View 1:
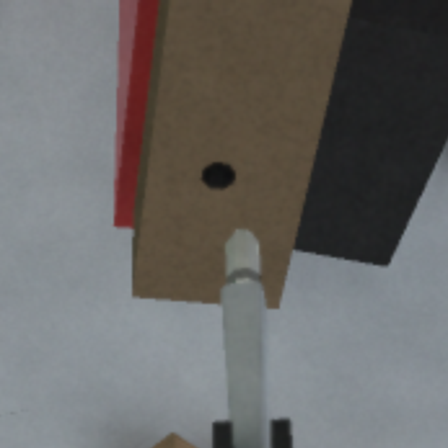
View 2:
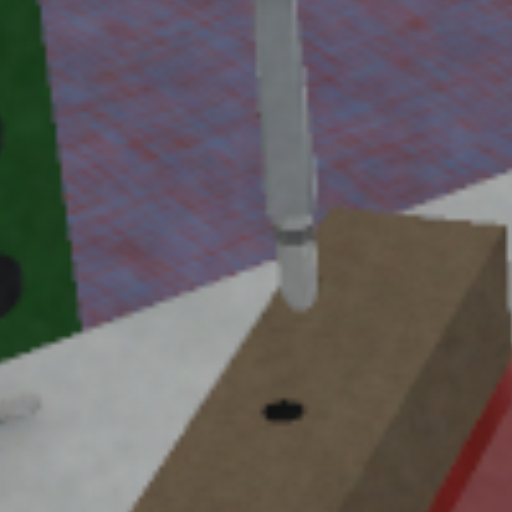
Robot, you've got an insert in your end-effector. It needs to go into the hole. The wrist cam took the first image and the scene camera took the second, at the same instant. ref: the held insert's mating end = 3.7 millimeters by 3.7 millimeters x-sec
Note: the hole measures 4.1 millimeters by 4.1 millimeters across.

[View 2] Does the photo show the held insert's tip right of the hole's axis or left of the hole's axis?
right

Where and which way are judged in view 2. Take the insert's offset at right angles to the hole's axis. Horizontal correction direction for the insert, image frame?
left

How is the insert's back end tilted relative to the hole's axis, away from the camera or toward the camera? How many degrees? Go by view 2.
0.0°
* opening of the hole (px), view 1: (218, 176)
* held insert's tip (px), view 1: (242, 235)
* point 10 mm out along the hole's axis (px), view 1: (220, 232)
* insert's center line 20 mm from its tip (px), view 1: (246, 361)
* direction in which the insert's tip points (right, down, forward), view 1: [-0.01, -0.83, 0.56]
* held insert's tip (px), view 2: (301, 304)
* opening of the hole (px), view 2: (283, 411)
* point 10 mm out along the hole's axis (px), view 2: (275, 323)
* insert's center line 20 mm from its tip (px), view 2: (284, 117)
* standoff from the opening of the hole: 11.6 mm
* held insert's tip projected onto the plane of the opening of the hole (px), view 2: (310, 407)
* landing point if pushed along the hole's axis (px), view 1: (239, 169)
